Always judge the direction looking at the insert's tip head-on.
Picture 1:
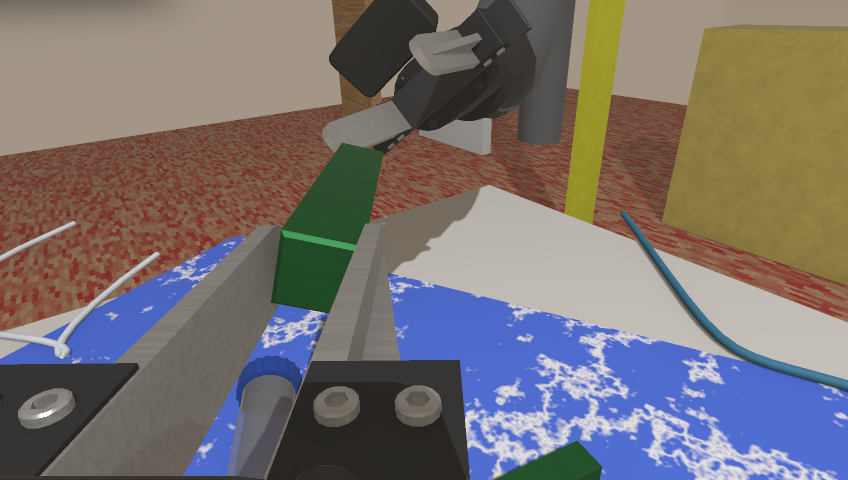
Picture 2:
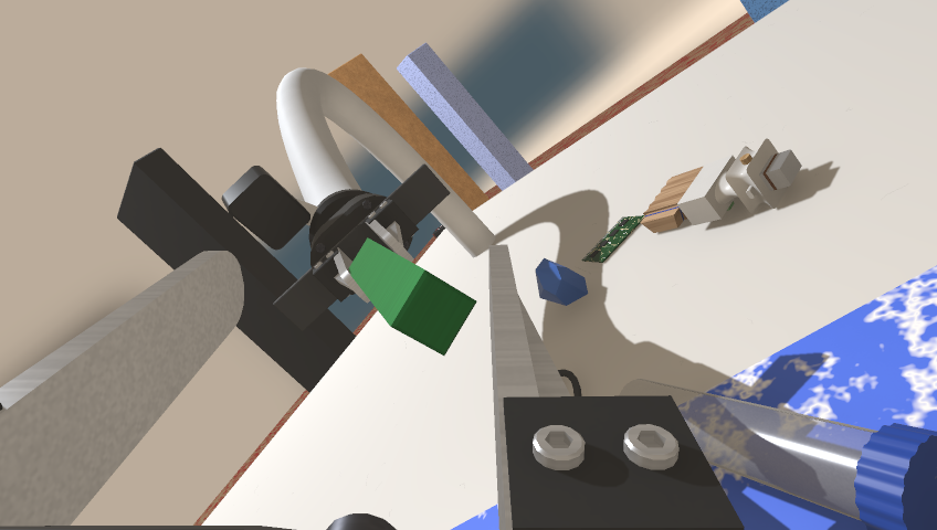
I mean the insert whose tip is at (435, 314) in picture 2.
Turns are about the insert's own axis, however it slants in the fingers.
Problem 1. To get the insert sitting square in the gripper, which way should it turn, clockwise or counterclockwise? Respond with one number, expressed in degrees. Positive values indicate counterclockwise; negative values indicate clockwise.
-15.0
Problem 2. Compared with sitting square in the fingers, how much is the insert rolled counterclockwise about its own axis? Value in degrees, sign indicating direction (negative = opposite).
15.0
